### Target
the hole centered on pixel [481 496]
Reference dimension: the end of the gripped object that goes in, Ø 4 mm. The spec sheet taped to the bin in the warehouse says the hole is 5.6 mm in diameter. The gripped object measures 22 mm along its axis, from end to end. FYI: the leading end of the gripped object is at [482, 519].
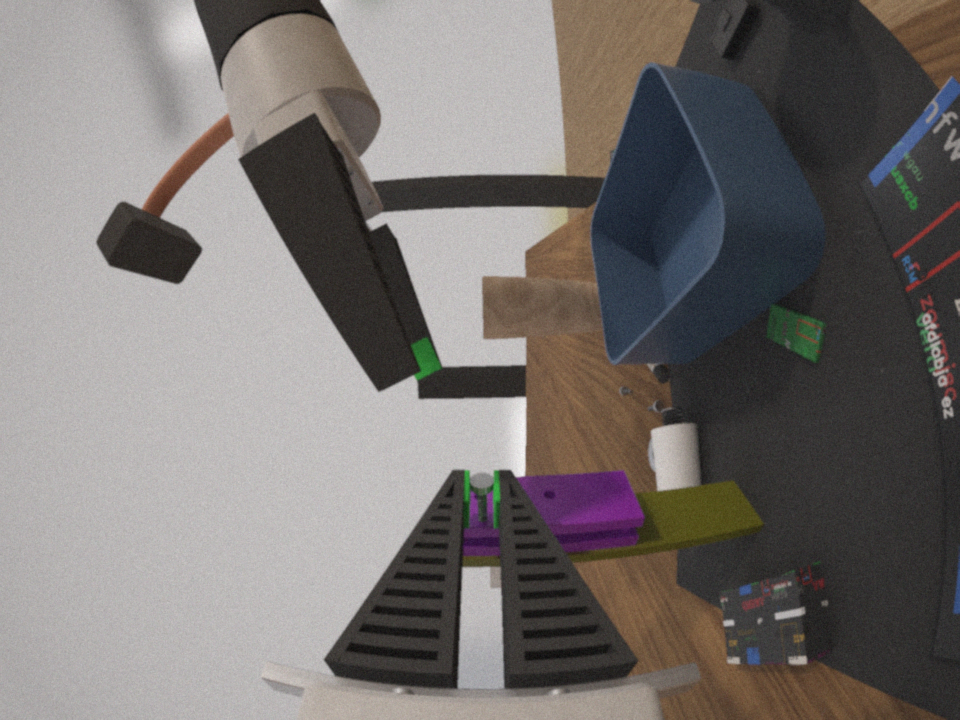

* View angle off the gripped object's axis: 44 degrees
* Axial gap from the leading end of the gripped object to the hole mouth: 0.1 mm
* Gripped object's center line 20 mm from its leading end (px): [481, 483]
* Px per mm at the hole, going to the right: 2.3
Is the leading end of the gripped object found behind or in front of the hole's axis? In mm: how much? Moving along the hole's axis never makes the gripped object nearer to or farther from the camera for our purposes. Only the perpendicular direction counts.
In front, 14.4 mm
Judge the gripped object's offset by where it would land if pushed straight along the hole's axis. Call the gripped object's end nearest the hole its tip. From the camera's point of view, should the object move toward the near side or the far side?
Toward the far side.
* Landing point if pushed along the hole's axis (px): [482, 519]
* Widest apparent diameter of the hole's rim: 13 px
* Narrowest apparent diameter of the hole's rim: 8 px
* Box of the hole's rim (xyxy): [475, 492, 487, 500]
